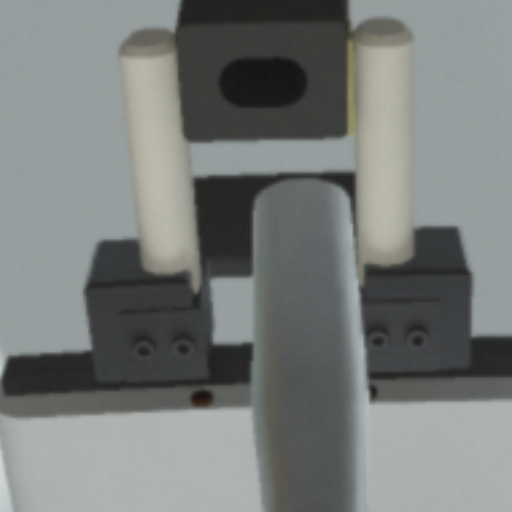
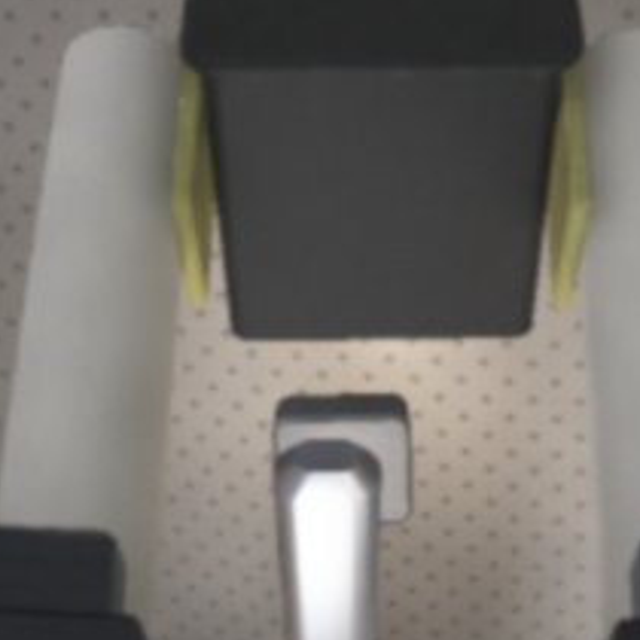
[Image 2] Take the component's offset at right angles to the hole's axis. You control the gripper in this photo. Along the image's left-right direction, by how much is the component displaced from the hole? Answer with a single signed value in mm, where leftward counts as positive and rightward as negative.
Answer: +6.3 mm

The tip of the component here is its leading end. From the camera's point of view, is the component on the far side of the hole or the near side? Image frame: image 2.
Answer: The far side

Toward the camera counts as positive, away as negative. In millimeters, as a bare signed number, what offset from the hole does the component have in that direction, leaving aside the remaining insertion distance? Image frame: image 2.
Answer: -3.3

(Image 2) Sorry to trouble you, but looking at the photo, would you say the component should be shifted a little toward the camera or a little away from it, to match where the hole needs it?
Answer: toward
